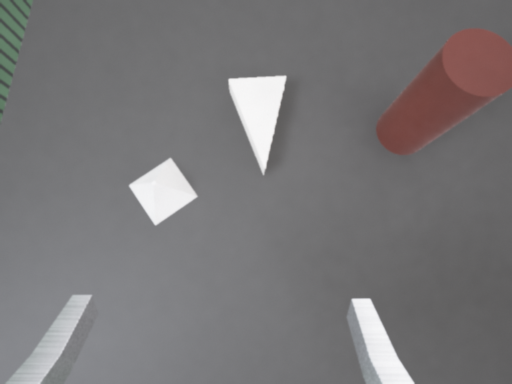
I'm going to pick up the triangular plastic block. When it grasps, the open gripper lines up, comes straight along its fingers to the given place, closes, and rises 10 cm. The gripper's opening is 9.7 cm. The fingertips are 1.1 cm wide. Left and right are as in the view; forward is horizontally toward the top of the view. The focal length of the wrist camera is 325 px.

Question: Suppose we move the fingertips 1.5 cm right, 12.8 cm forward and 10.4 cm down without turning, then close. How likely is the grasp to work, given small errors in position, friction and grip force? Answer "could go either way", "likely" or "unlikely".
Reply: could go either way

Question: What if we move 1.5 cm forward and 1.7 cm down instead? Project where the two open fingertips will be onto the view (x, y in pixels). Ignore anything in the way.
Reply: (116, 264) and (335, 267)

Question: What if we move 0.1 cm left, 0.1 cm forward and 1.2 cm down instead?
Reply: (107, 299) and (338, 302)
